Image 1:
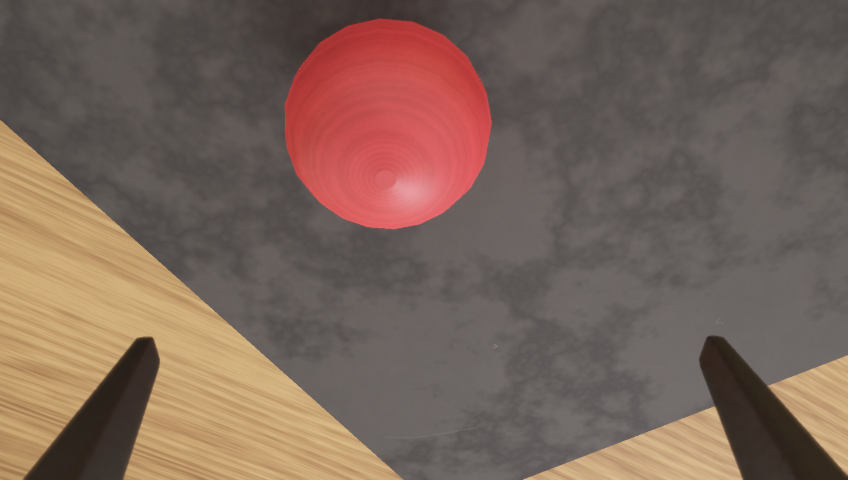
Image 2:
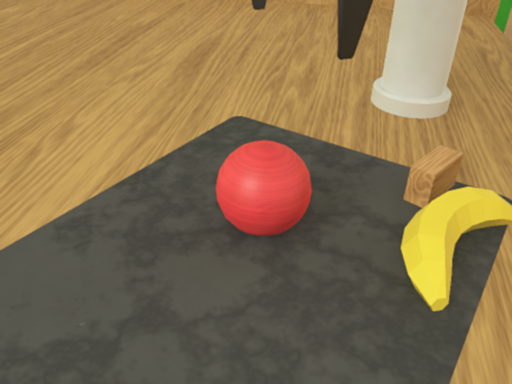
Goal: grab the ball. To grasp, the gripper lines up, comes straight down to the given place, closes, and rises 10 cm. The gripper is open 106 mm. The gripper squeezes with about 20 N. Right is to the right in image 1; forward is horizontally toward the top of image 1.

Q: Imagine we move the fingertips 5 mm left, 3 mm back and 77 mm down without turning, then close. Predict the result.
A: The fingers miss it, and close on air.

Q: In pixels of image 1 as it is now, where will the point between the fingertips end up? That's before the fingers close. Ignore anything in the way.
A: (407, 163)

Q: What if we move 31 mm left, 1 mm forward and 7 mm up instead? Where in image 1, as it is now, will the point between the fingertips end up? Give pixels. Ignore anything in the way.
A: (264, 372)

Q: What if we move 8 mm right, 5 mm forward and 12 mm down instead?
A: (468, 289)

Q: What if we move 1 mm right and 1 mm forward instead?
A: (436, 343)

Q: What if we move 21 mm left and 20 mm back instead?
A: (333, 417)
